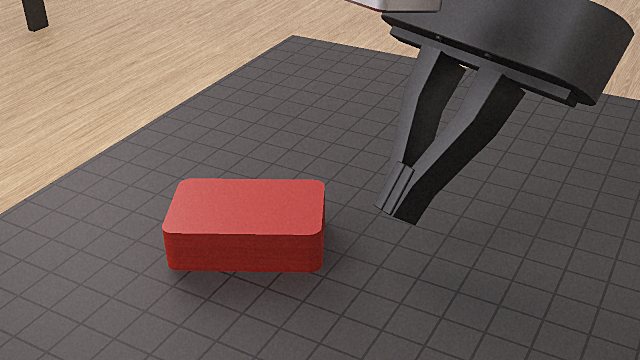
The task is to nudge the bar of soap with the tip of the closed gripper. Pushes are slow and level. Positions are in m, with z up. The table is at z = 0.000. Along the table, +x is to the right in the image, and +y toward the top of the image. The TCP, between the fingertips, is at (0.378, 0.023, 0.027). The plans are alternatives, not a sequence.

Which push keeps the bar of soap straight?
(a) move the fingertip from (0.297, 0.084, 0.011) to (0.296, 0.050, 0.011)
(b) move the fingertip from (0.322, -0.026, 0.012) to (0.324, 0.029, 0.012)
(a)

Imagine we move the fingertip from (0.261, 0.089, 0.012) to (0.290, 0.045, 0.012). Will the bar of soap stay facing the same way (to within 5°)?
No

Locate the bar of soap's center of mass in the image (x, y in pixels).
(248, 223)

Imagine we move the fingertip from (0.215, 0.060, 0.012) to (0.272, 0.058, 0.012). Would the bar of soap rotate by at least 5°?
Yes.

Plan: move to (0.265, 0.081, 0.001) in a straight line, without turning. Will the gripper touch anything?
Yes.

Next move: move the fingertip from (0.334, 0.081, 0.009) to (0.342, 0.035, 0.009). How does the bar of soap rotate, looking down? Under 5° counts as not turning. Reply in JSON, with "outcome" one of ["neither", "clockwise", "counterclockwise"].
{"outcome": "clockwise"}

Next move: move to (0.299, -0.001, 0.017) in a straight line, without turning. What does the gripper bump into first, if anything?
The bar of soap
